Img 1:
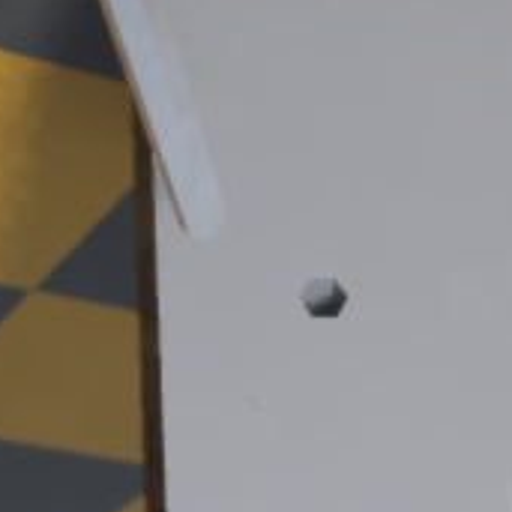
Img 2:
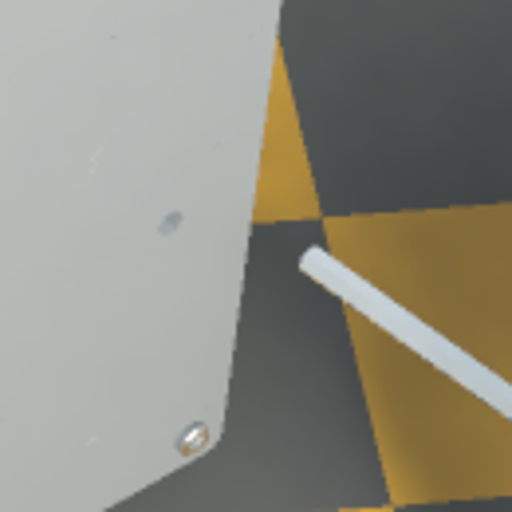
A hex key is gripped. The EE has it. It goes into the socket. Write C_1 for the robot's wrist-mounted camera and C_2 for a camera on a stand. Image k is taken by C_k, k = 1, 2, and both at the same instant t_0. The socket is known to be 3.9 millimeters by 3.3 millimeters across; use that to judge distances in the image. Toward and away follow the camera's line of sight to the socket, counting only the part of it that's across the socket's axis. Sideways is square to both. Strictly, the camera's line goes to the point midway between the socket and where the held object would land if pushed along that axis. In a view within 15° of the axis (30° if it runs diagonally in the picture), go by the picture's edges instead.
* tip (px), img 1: (202, 221)
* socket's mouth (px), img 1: (323, 297)
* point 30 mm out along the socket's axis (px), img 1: (359, 71)
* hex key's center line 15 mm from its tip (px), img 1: (165, 105)
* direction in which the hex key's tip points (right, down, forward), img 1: [0.23, 0.42, 0.88]
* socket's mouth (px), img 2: (170, 223)
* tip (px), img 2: (307, 257)
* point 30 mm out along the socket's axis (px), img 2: (336, 391)
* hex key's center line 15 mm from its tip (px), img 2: (407, 329)
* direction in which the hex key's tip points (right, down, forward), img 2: [-0.72, -0.61, 0.33]
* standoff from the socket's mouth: 13 mm
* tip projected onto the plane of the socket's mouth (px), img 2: (235, 186)
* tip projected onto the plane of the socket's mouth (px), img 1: (200, 307)

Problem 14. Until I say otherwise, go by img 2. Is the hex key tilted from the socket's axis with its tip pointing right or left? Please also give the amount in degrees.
left, 8°

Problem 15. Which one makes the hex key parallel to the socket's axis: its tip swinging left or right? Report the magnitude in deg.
right, 8°

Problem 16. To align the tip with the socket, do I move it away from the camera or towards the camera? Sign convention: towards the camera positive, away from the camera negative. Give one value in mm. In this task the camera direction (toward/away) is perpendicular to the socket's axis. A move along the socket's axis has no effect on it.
+5

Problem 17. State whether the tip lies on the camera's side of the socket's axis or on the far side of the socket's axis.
far side

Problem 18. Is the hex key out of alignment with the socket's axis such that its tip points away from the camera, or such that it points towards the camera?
towards

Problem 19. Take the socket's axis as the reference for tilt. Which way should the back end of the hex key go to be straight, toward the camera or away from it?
Toward the camera, by 5°.

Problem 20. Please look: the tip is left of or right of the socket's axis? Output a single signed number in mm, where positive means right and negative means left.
+8

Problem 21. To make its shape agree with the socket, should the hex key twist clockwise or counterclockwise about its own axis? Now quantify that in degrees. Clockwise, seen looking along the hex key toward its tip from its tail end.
0°
